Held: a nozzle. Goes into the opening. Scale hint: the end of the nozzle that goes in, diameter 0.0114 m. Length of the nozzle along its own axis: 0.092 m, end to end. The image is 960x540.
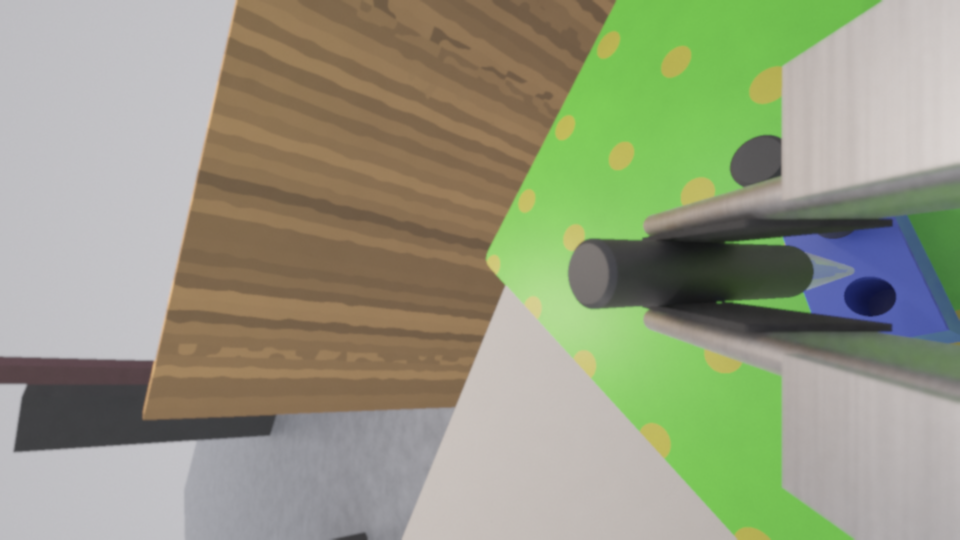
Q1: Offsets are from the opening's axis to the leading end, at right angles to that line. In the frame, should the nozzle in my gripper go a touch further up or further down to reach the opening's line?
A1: down
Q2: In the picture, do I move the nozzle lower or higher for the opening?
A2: Move it lower in the picture.
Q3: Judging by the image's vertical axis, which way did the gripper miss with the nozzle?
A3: Up
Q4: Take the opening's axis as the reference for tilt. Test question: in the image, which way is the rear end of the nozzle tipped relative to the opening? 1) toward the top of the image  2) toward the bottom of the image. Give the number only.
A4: 2
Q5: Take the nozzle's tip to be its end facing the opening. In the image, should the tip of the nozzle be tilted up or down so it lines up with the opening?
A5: down
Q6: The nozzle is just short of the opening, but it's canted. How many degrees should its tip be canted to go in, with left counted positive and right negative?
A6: +12°
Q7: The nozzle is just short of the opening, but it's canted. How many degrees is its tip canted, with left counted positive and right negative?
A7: -12°
